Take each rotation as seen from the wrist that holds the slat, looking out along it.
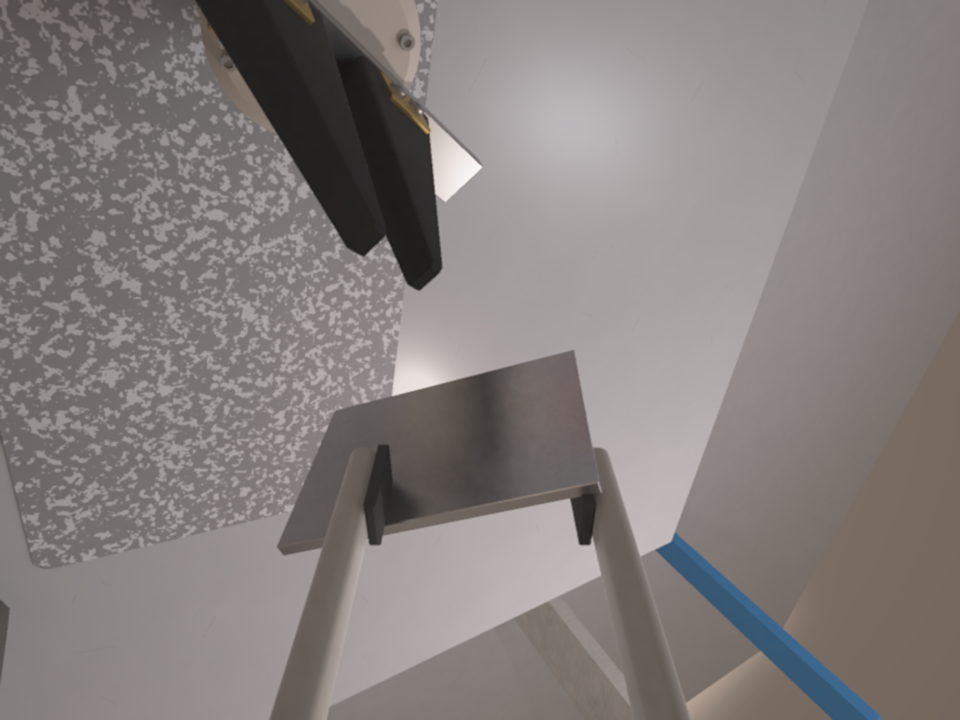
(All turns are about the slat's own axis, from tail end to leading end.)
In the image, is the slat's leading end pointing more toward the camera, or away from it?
Away
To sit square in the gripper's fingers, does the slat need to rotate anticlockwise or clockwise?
Clockwise
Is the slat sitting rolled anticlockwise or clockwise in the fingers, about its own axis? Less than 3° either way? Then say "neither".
Anticlockwise
